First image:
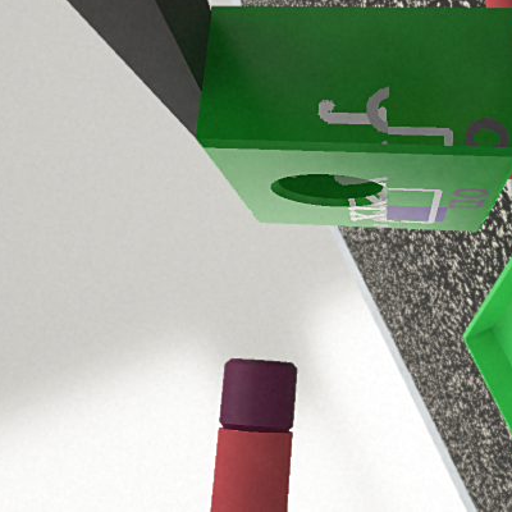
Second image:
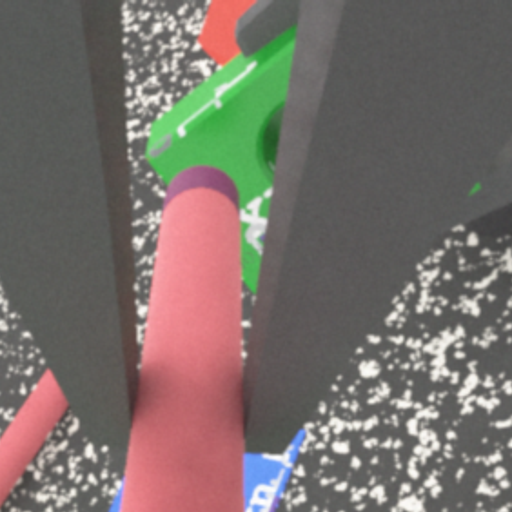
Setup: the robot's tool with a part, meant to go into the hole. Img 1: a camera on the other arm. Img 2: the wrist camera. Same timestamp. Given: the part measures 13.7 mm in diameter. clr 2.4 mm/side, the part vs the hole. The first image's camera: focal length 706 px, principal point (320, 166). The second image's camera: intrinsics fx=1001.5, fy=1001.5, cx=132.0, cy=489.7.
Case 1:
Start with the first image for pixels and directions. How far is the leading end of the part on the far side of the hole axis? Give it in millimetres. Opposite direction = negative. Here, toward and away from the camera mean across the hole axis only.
18.2
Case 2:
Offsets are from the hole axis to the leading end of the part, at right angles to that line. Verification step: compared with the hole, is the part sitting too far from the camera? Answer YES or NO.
YES
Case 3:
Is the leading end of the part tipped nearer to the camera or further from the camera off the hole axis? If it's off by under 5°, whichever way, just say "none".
none
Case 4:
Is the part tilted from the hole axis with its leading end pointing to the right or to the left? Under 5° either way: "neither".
neither
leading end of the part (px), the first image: (261, 360)
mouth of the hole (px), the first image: (330, 191)
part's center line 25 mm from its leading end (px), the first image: (249, 506)
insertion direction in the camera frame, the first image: [0.06, -0.95, 0.30]
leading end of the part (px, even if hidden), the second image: (202, 200)
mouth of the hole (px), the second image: (307, 145)
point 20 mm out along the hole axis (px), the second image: (314, 181)
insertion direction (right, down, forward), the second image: [0.08, -0.61, 0.79]
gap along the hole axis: 28.9 mm
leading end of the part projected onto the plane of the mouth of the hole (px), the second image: (205, 147)
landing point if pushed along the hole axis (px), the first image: (274, 211)
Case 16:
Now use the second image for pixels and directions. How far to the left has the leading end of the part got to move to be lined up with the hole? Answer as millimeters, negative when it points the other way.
-20.8
